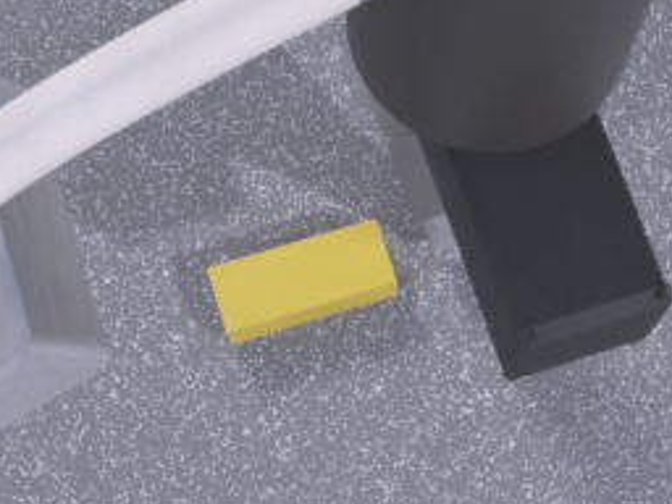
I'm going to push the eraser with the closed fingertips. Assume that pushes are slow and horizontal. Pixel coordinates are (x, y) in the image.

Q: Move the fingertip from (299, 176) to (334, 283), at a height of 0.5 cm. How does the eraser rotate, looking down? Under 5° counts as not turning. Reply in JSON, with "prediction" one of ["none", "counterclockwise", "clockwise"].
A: {"prediction": "clockwise"}
